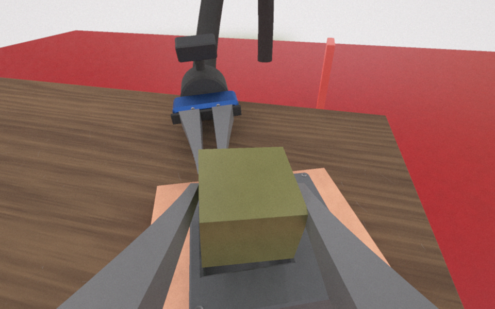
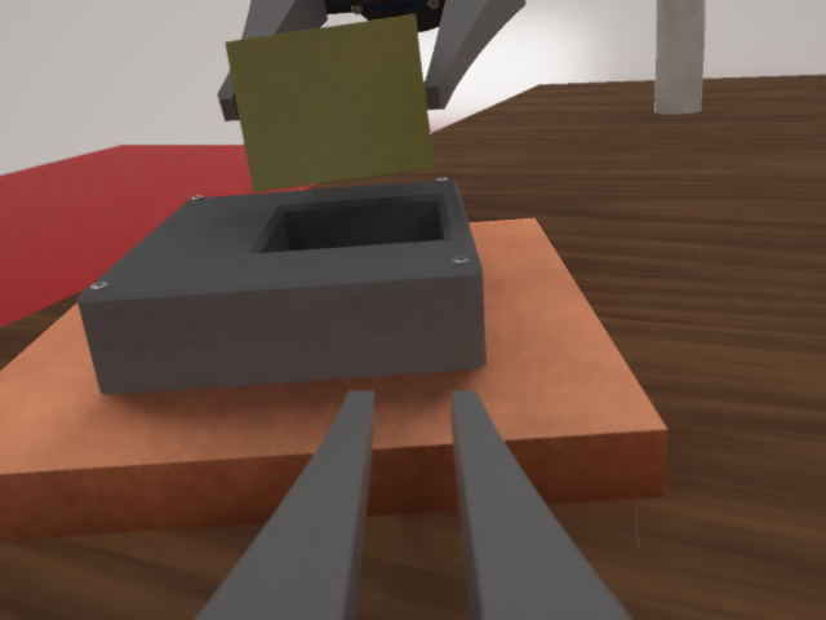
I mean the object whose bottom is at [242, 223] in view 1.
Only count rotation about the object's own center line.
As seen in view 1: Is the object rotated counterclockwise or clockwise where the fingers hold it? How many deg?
Counterclockwise, 9°
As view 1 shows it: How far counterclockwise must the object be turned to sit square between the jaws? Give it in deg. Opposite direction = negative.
-9
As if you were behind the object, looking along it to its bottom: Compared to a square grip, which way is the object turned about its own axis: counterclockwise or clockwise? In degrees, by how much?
Counterclockwise, 9°
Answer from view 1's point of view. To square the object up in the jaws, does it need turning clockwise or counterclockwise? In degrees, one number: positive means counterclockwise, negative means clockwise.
-9
